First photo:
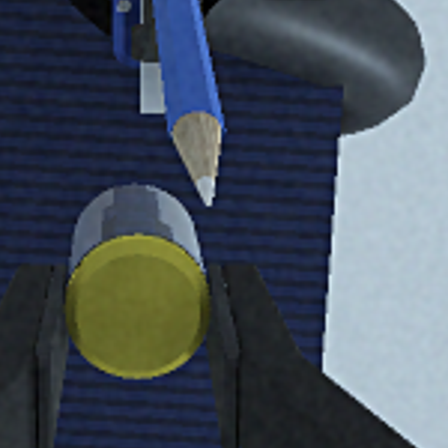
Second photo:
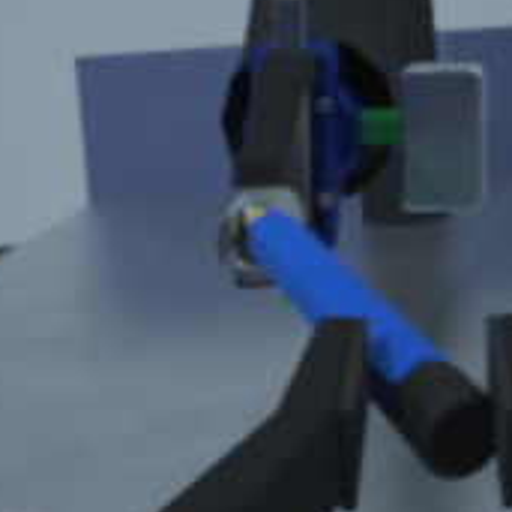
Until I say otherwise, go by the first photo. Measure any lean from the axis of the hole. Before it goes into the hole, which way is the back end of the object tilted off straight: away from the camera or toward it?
The back end is tilted 19° toward the camera.

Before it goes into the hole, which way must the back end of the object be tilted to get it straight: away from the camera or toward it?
The back end must be tilted 19° away from the camera.

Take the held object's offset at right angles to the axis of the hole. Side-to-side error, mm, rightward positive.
12.7 mm
